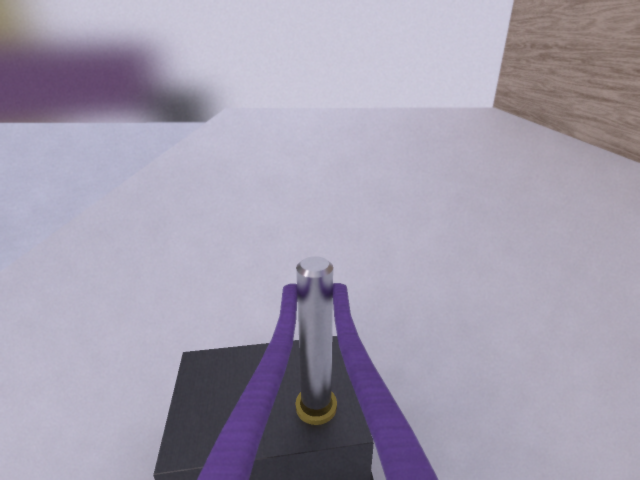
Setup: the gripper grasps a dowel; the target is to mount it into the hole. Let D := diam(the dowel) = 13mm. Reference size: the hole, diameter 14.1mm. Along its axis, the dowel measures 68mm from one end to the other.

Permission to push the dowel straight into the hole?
Yes. It's lined up and straight, so guide it straight in.
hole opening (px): (316, 402)
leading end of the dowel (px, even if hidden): (316, 398)
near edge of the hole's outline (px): (316, 416)
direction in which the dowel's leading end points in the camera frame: [0.00, 0.89, 0.46]
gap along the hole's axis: 2.3 mm
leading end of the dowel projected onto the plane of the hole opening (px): (316, 402)
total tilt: 0.0°
